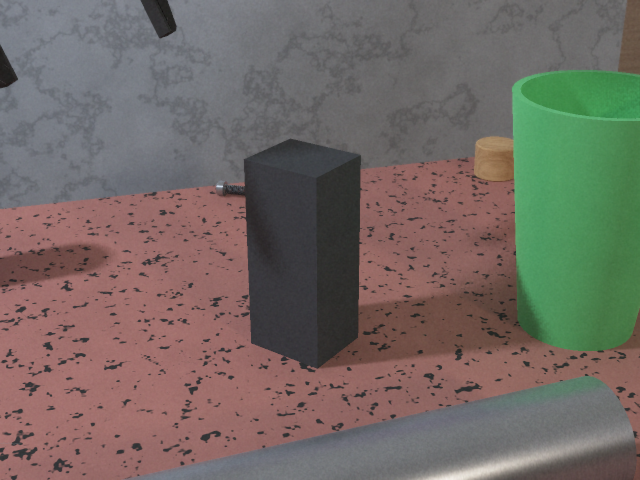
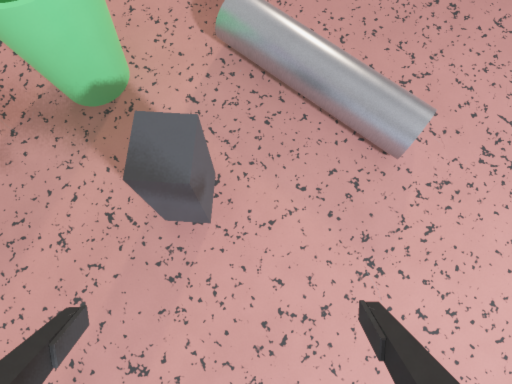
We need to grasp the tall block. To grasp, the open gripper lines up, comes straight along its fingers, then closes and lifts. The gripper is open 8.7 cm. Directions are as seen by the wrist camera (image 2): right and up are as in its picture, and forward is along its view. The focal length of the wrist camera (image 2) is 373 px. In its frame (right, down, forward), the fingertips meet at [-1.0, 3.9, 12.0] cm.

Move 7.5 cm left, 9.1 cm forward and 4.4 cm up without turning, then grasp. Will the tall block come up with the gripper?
No.

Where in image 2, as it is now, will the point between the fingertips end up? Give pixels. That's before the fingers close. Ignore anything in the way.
[105, 183]

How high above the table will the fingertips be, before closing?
5.2 cm
